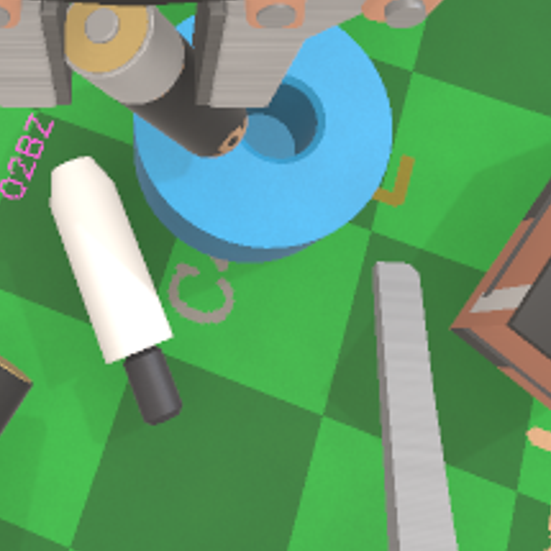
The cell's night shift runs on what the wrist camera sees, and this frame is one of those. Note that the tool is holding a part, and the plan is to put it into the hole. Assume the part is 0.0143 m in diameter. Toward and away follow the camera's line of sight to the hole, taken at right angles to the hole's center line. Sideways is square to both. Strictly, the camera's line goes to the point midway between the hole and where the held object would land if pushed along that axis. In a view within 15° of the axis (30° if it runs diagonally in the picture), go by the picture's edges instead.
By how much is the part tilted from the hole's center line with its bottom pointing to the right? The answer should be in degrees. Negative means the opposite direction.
+20
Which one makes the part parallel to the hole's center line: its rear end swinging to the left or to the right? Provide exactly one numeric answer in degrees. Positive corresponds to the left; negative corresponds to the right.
-20
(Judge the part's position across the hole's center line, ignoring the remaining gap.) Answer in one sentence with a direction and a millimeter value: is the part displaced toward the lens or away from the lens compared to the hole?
It is displaced 8.7 mm toward the lens.
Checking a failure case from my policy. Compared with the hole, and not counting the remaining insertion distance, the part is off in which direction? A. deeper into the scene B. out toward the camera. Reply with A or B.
B
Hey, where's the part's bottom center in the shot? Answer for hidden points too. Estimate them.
(211, 122)
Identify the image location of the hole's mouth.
(278, 117)
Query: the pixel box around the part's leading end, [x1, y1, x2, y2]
[177, 86, 247, 158]
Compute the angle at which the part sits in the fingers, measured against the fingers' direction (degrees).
24°
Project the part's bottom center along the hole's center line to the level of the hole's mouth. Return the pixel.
(209, 129)
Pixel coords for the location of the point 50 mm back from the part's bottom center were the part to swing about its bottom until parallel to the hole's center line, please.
(246, 18)
